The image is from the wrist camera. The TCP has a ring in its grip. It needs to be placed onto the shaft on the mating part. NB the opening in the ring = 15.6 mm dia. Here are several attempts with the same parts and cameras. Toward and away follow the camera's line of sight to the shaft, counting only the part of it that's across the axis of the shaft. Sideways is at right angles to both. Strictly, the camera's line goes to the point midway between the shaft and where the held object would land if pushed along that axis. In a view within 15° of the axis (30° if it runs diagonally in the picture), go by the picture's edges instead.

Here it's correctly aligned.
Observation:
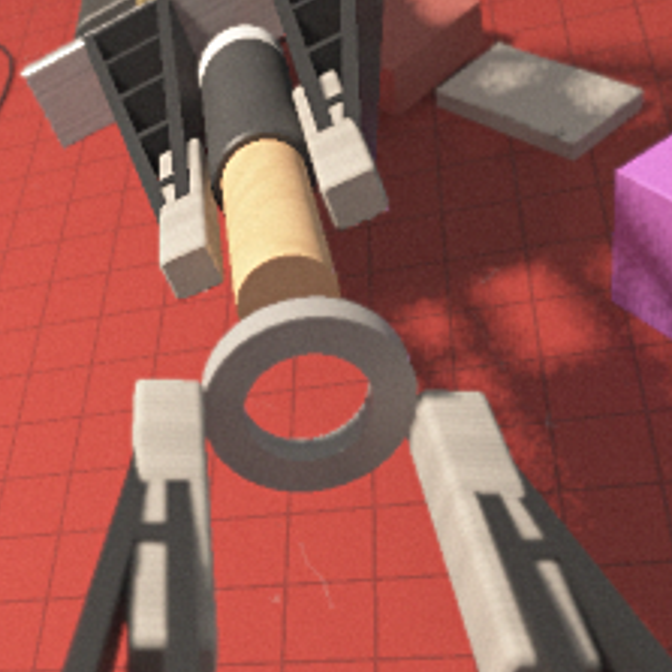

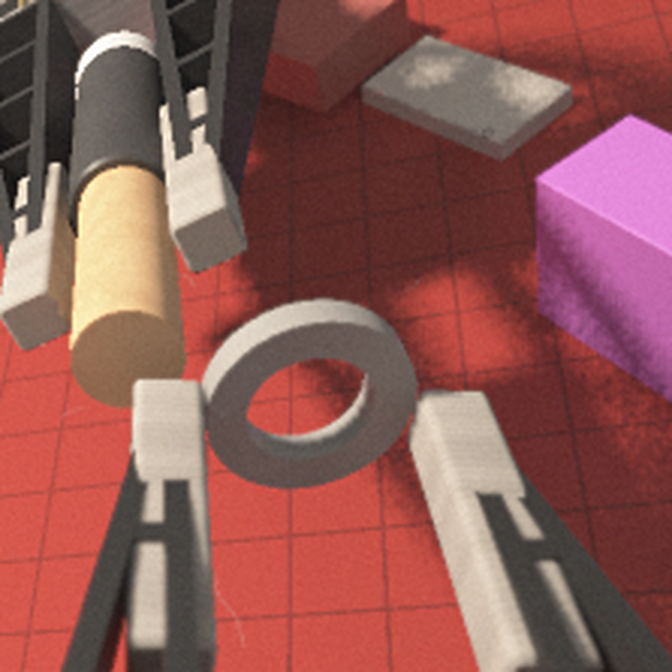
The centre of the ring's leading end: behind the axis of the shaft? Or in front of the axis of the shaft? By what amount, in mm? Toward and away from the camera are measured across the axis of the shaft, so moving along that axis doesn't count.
Behind, 6.4 mm

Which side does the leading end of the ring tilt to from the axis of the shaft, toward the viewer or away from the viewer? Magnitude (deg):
Toward, 4 degrees

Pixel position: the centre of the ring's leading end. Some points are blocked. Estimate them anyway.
(301, 387)

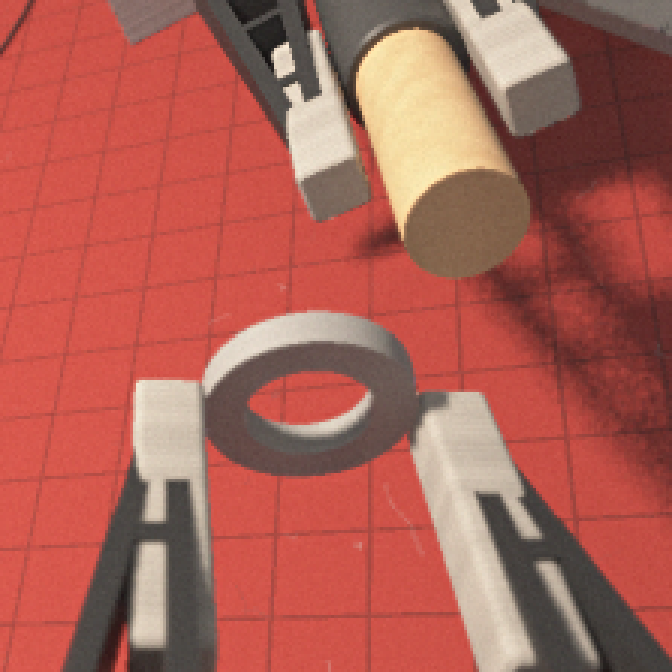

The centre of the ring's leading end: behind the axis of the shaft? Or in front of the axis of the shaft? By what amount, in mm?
Behind, 9.5 mm

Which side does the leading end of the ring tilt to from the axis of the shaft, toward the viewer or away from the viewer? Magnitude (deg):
Toward, 11 degrees

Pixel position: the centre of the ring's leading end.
(305, 385)

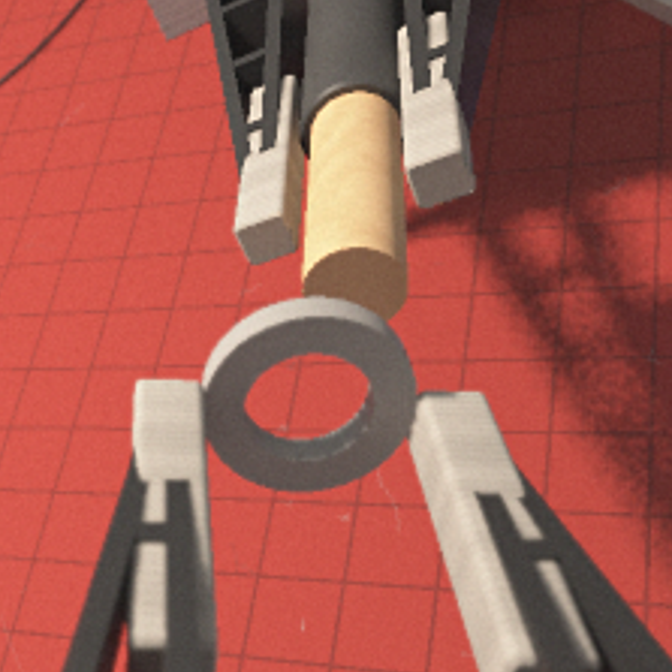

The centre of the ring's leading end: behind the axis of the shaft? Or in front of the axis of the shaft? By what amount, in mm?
In front, 2.8 mm

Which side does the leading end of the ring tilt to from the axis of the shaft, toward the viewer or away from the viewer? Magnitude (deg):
Away, 8 degrees

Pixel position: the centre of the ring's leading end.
(304, 388)

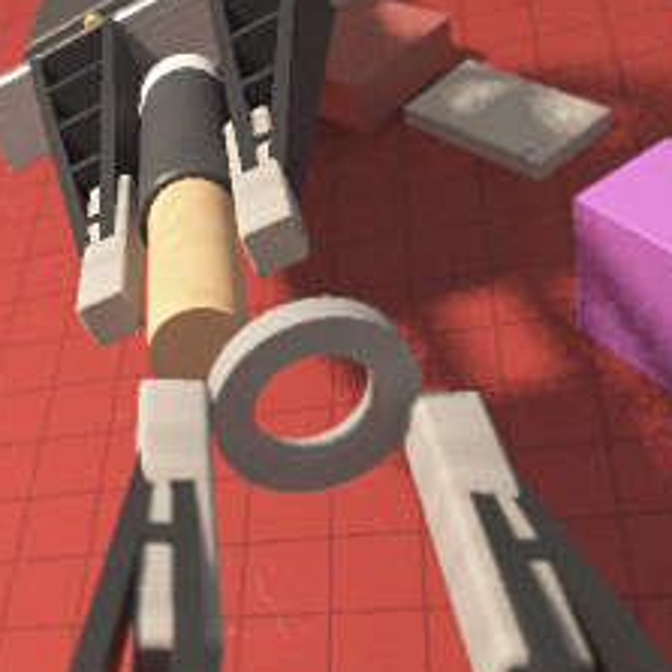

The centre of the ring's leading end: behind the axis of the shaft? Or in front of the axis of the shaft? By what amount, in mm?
In front, 0.4 mm

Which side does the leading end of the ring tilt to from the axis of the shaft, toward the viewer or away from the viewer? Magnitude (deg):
Toward, 2 degrees

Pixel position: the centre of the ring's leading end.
(306, 388)

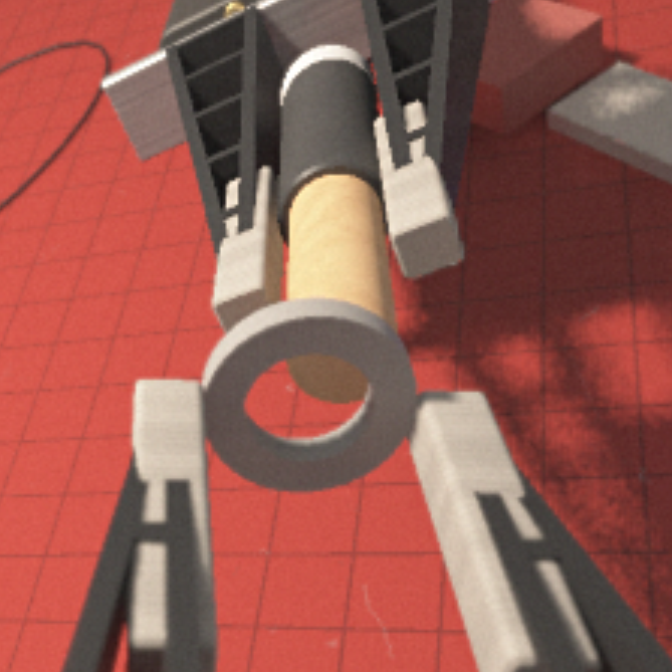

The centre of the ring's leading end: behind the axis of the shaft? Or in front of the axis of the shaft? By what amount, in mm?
In front, 1.0 mm

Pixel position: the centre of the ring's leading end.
(304, 388)

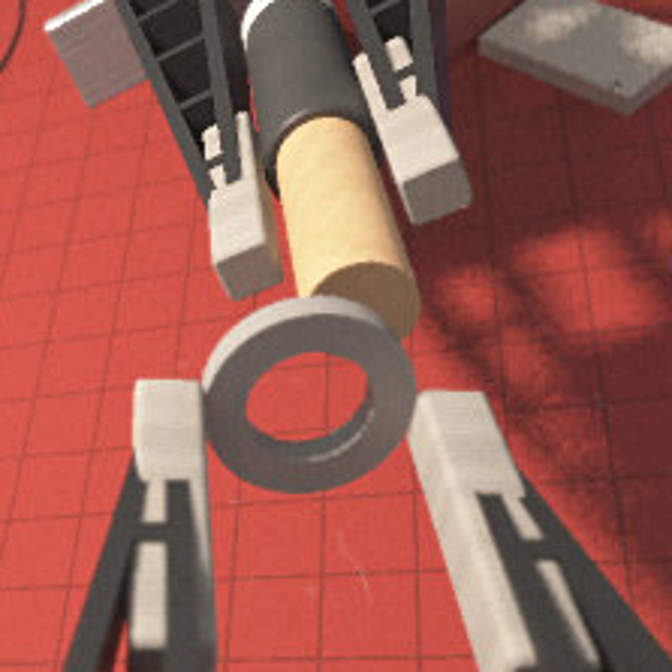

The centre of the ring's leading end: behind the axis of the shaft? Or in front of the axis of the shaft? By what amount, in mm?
Behind, 4.0 mm

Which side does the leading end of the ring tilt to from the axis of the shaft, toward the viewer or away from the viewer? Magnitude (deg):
Away, 4 degrees

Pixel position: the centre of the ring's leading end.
(303, 388)

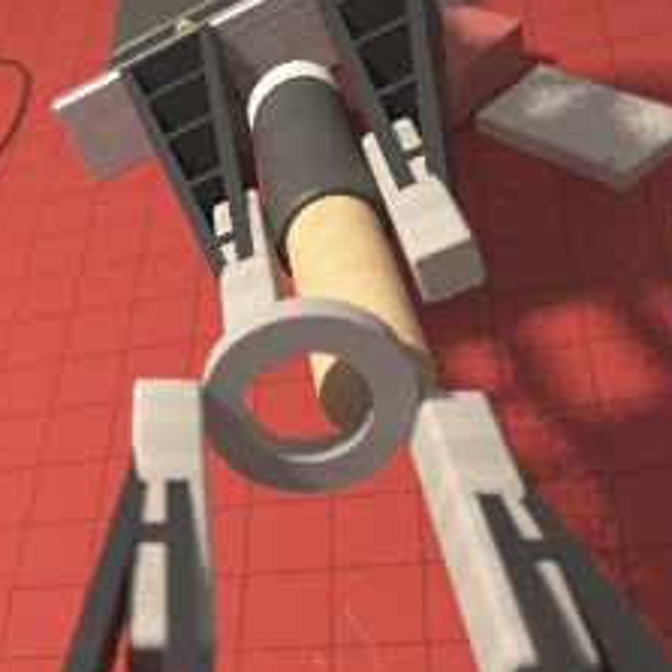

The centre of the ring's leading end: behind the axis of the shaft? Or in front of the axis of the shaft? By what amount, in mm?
In front, 3.6 mm

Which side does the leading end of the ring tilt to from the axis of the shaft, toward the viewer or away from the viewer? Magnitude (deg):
Away, 2 degrees

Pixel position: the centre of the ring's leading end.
(306, 388)
